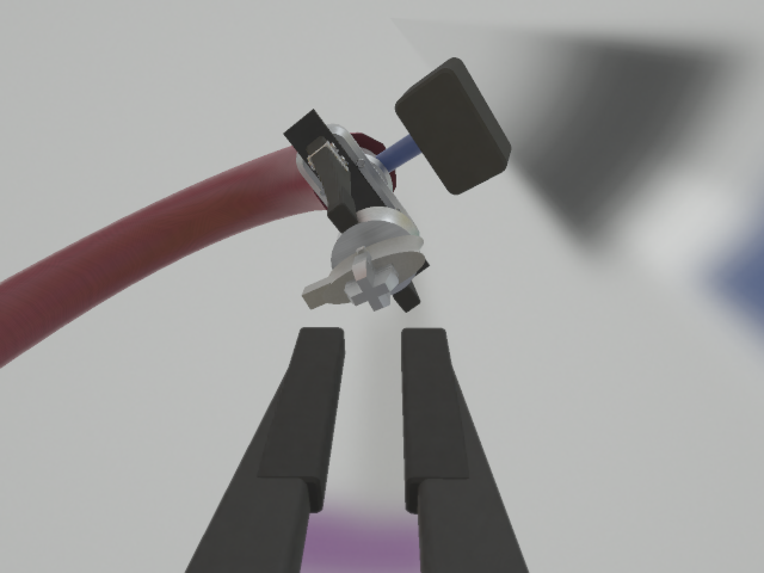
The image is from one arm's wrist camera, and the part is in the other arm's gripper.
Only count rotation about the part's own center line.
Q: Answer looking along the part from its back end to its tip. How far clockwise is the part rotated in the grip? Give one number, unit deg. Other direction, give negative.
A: -10

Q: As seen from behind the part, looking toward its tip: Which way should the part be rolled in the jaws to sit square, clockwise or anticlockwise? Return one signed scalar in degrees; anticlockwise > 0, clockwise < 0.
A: -10

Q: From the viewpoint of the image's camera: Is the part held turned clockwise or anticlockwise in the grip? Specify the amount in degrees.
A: 10° clockwise
